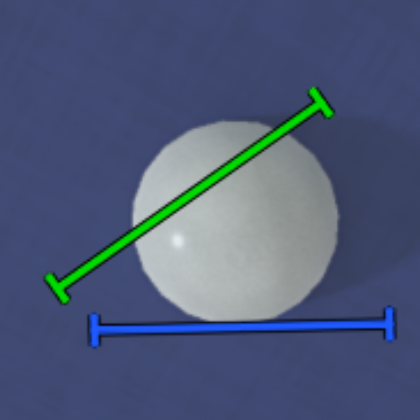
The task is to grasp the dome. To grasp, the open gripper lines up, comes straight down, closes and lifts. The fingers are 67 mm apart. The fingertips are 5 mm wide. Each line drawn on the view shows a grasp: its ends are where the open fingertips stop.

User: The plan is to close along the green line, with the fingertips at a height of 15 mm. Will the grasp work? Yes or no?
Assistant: No
